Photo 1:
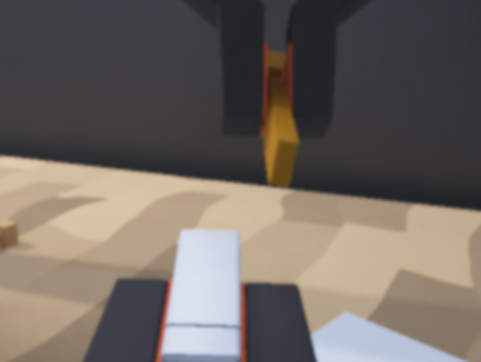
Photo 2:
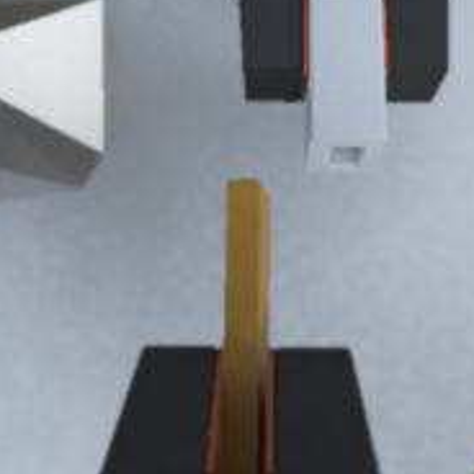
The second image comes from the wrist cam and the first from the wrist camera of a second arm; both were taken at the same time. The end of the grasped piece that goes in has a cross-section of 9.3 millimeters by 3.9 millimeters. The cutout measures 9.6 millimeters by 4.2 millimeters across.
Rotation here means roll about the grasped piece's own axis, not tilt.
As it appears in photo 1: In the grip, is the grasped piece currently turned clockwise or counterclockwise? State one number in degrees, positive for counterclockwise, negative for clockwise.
-7
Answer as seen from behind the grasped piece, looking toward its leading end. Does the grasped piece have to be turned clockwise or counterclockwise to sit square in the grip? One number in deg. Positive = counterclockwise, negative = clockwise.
-7
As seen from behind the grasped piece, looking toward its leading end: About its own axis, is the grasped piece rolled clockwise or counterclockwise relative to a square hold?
counterclockwise
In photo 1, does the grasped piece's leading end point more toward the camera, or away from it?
toward
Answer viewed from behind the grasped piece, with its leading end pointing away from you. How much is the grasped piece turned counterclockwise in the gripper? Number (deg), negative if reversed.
7
